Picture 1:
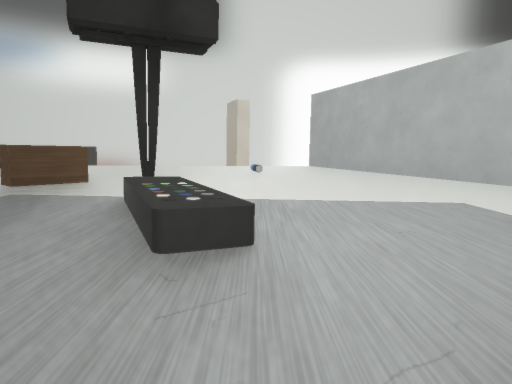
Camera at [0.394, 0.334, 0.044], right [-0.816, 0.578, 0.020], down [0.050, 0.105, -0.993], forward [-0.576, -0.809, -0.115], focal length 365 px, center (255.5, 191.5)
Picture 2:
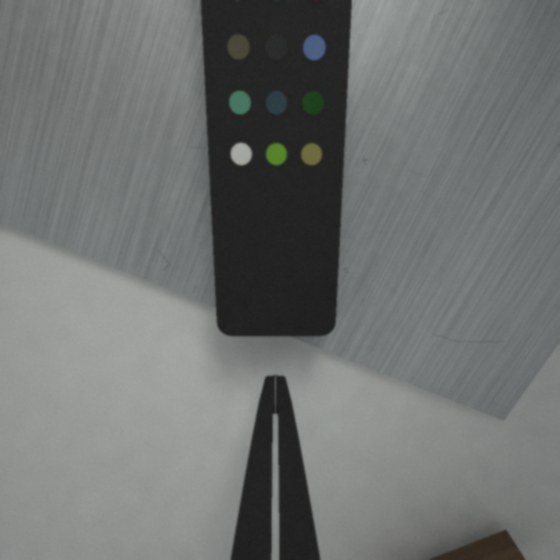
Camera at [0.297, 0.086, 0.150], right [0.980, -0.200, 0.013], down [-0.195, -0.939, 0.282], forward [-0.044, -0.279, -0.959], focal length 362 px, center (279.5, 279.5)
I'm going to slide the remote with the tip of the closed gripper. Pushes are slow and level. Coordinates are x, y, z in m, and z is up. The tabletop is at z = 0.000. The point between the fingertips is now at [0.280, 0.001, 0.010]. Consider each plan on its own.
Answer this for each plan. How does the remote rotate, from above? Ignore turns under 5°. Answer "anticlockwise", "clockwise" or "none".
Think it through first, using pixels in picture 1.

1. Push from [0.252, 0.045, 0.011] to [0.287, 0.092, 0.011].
Center of mass: [170, 201]
Path: [196, 185] to [181, 193]
Looking along the push, its line passes 0.001 m left of the center of mass.
The fingertip meets that side 65° from head-on, so it slides along it, and the force ends up right of the center of mass.
That turns it counterclockwise.
Answer: anticlockwise

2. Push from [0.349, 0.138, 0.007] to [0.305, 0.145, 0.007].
Center of mass: [170, 201]
Path: [106, 218] to [189, 213]
Looking along the push, its line passes 0.033 m right of the center of mass.
Pushing on the right turns it counterclockwise.
Answer: anticlockwise

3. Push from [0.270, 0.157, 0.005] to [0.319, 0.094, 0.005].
Center of mass: [170, 201]
Path: [252, 213] to [137, 205]
Looking along the push, its line passes 0.002 m left of the center of mass.
The fingertip meets that side 41° from head-on, so it slides along it, and the force ends up left of the center of mass.
That turns it clockwise.
Answer: clockwise
